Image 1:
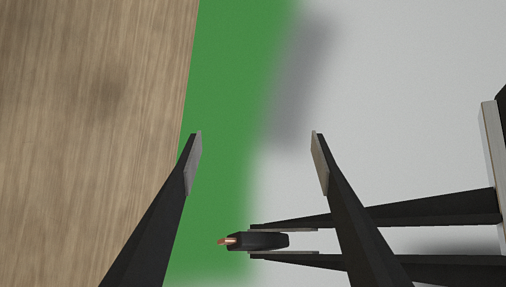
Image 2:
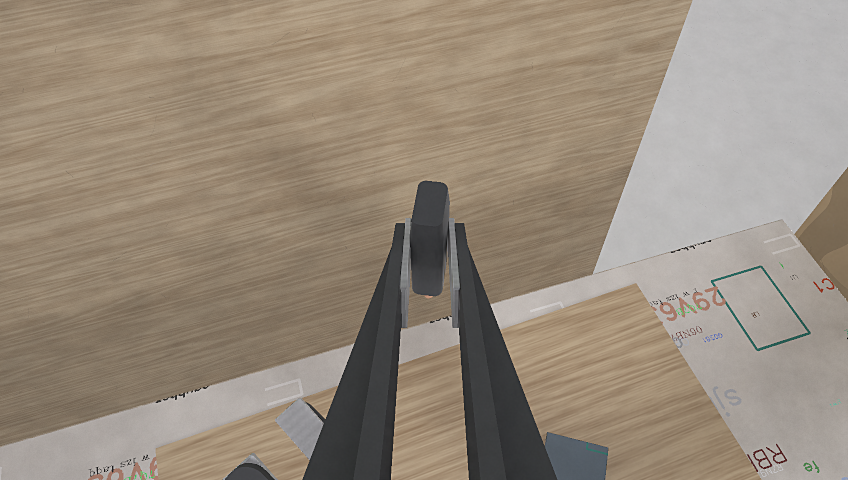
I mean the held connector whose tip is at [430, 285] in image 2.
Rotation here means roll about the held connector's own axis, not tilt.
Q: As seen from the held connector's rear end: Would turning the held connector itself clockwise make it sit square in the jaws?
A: no

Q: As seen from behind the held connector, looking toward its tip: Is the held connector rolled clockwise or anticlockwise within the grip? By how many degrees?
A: clockwise, 8°

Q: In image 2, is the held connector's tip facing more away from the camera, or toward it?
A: away

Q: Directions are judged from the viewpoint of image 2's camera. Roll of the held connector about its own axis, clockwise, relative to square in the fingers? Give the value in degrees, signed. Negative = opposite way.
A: 8

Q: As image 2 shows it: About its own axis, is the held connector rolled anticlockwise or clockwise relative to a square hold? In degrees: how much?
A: clockwise, 8°
